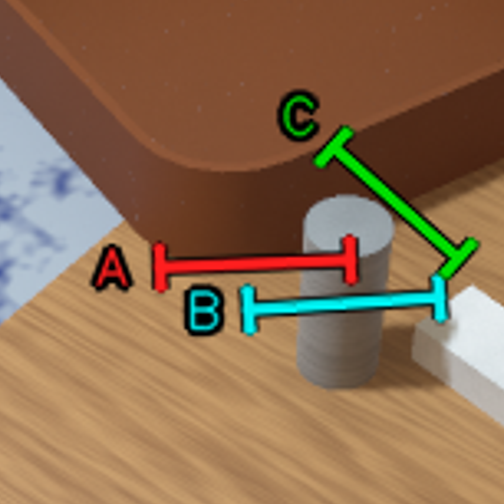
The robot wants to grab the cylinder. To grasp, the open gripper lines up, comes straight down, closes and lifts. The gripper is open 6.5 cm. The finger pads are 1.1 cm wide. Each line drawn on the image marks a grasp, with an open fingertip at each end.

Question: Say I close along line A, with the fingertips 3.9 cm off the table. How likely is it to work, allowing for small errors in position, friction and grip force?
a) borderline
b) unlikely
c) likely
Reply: b
